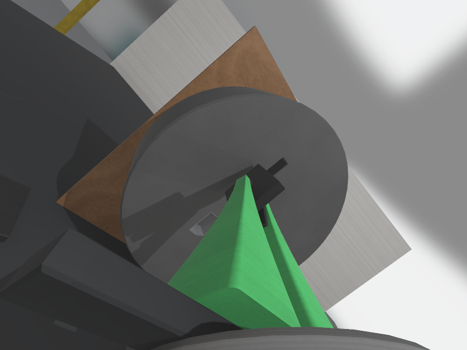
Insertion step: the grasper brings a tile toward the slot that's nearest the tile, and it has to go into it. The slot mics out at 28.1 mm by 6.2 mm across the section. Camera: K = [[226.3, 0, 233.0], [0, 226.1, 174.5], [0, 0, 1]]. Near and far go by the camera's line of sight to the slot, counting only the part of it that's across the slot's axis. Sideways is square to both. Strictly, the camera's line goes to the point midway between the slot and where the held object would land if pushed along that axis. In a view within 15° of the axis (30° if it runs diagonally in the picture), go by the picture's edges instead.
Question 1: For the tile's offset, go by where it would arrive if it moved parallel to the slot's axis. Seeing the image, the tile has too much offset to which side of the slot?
The left

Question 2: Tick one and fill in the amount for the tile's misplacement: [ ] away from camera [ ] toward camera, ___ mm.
Toward camera, 10.0 mm

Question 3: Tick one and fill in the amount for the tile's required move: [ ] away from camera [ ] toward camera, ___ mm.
Away from camera, 10.0 mm

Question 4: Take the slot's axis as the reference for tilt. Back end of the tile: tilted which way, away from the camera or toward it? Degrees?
Toward the camera, 15°

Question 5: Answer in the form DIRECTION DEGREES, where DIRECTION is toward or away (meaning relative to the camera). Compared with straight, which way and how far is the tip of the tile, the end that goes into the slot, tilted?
away 15
